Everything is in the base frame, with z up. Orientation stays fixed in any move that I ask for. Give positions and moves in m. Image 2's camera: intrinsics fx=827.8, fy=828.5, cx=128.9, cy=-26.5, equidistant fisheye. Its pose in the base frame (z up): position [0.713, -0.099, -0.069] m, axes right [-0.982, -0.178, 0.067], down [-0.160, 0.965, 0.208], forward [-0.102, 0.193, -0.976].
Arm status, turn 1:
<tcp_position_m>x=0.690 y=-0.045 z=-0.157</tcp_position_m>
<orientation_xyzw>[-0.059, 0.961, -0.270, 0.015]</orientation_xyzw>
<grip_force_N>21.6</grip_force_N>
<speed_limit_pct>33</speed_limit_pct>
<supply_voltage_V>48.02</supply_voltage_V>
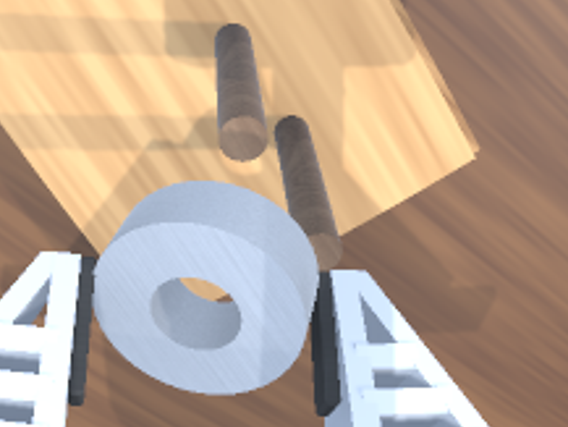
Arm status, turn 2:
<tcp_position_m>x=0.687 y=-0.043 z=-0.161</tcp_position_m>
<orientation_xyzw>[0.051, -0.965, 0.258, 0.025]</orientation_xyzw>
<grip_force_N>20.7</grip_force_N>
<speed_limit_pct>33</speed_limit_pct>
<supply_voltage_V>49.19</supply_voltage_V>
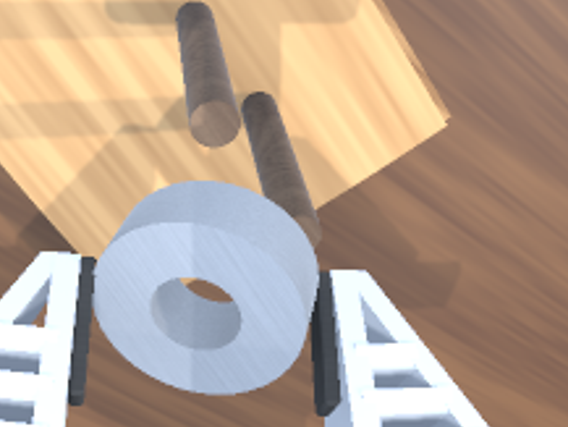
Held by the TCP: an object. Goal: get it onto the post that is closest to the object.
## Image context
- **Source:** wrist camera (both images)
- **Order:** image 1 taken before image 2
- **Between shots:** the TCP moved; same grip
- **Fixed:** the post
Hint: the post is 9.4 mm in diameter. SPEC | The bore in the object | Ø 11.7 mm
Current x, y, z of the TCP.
x=0.687 y=-0.043 z=-0.161
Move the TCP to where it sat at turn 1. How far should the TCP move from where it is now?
x=0.003 y=-0.002 z=0.004
